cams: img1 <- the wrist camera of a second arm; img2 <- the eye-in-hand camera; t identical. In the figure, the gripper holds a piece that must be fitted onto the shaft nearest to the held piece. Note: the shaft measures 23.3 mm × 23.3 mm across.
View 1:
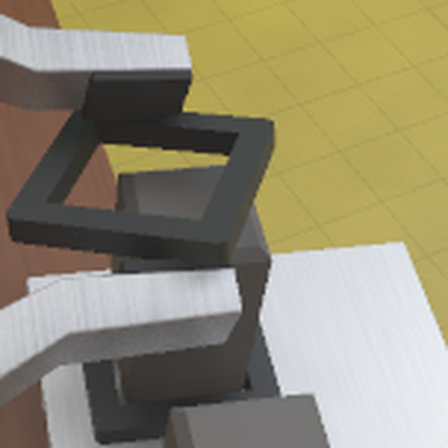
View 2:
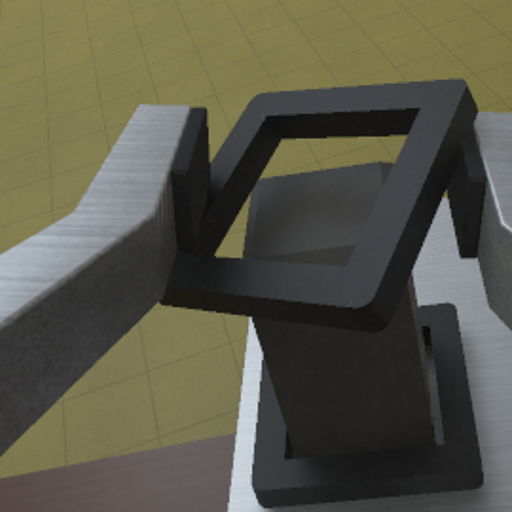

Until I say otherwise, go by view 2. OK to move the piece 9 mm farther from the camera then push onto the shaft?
No. Tilt the piece's top 16° right and 4° farther from the camera, pivoting on its lower end. Turn it 27° counterclockwise, as seen from its top. Then make that move, and slide it straight on.
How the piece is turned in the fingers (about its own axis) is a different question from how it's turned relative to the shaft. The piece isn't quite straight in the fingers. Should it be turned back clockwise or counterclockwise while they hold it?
It should be turned back counterclockwise, 24 degrees.
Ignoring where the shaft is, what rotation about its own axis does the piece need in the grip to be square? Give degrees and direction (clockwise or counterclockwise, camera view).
24° counterclockwise
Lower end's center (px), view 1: (147, 191)
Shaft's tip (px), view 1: (194, 208)
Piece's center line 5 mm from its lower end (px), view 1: (145, 166)
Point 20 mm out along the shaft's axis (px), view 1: (206, 128)
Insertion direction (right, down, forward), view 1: [-0.07, 0.68, 0.73]
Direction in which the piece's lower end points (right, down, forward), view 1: [0.08, 0.84, 0.54]
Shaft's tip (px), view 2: (318, 207)
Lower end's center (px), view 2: (317, 206)
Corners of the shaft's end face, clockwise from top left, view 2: (260, 178), (380, 161), (386, 240), (250, 258)
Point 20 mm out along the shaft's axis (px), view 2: (292, 93)
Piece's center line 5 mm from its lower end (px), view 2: (301, 181)
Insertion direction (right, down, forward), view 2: [0.20, 0.82, 0.54]
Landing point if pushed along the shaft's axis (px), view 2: (326, 245)
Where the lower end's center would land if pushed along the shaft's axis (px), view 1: (144, 218)
